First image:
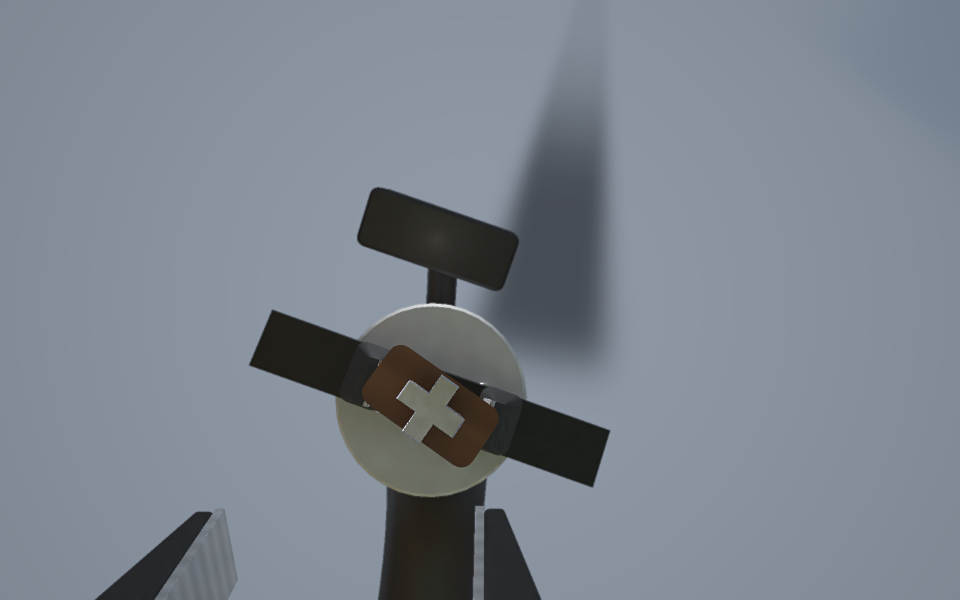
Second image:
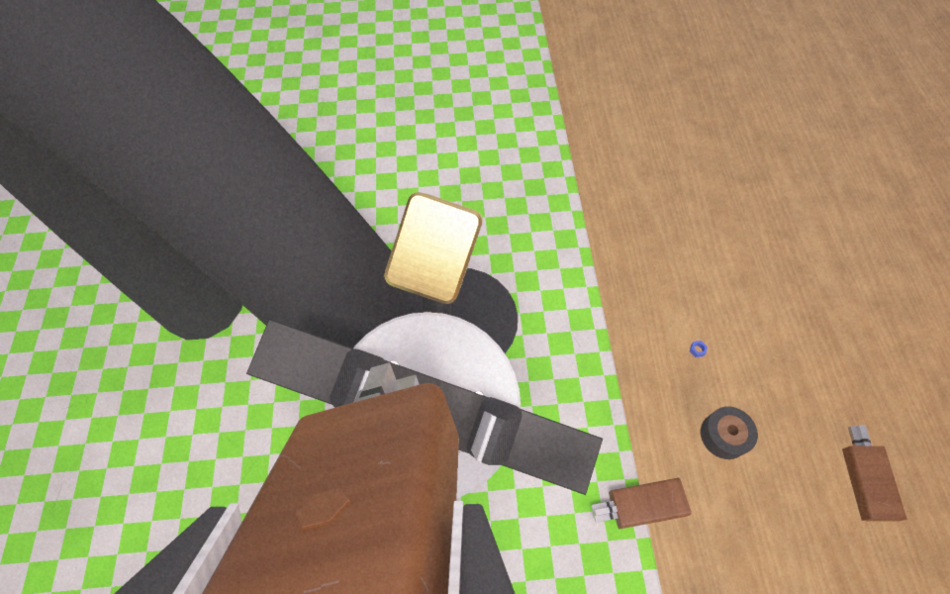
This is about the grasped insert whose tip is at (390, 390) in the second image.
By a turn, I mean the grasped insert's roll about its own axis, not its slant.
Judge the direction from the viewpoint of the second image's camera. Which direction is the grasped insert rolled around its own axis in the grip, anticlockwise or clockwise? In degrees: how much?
15 degrees anticlockwise

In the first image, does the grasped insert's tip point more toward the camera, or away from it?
Toward
